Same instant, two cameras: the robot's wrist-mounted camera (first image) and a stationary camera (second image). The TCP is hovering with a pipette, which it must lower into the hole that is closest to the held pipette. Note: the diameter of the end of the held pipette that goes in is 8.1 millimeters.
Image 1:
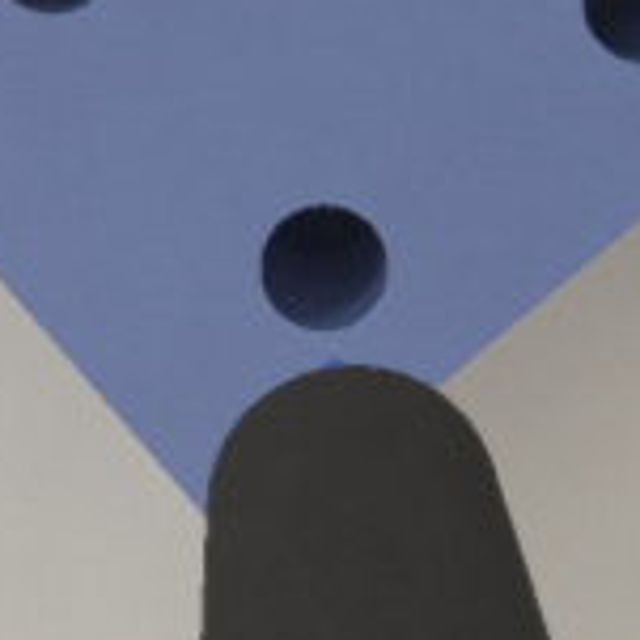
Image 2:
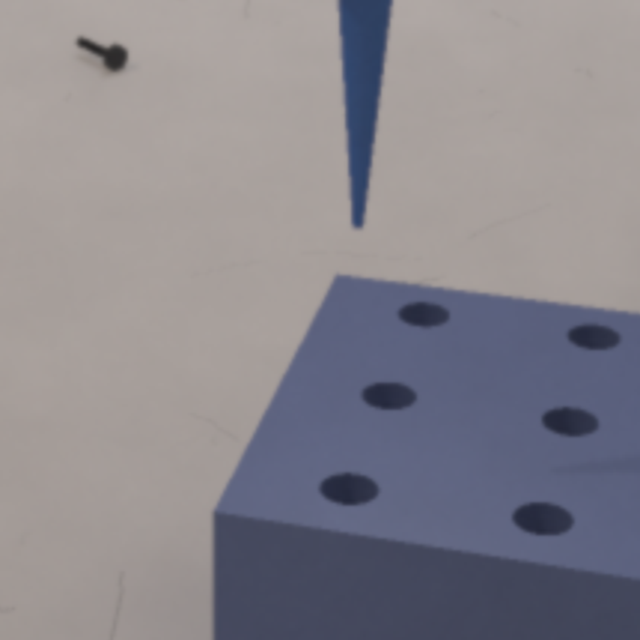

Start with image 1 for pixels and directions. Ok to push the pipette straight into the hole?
Yes. It's lined up and straight, so guide it straight in.
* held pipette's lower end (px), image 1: [334, 371]
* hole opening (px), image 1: [324, 268]
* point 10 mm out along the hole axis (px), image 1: [326, 290]
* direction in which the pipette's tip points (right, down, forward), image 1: [0.00, -0.17, 0.98]
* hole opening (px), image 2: [349, 489]
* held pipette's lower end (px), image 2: [357, 226]
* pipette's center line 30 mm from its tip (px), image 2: [364, 28]
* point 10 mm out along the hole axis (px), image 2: [350, 430]
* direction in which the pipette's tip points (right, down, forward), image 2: [0.00, 0.93, 0.38]
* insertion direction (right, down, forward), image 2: [0.00, 0.93, 0.37]
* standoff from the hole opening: 43 mm
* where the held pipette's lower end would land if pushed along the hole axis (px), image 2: [350, 488]
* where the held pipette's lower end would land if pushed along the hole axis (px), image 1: [323, 264]
